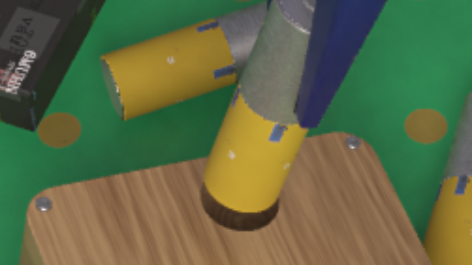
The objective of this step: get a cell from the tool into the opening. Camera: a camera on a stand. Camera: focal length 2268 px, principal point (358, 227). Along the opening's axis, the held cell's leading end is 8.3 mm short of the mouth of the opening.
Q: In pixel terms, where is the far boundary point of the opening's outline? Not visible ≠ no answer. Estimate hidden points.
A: (248, 169)
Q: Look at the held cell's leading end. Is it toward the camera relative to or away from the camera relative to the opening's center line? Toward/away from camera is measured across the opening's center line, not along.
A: toward
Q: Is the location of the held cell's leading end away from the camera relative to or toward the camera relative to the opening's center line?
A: toward
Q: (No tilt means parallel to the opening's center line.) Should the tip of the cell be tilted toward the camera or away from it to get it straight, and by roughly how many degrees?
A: Away from the camera, 3°
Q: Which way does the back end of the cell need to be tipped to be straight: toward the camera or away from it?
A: The back end needs to be tipped toward the camera.
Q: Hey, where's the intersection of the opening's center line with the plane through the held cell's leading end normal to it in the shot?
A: (245, 180)
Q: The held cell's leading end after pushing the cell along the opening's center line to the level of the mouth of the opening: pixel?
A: (236, 201)
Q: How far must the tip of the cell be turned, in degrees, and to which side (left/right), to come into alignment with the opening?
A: 5 degrees, right
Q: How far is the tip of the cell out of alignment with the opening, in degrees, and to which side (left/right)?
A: 5 degrees, left
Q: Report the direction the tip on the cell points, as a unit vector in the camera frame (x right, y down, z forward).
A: [-0.30, 0.61, 0.74]
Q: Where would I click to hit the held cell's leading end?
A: (241, 182)
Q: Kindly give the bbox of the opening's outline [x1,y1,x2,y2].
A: [200, 167, 279, 231]
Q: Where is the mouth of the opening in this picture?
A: (240, 199)
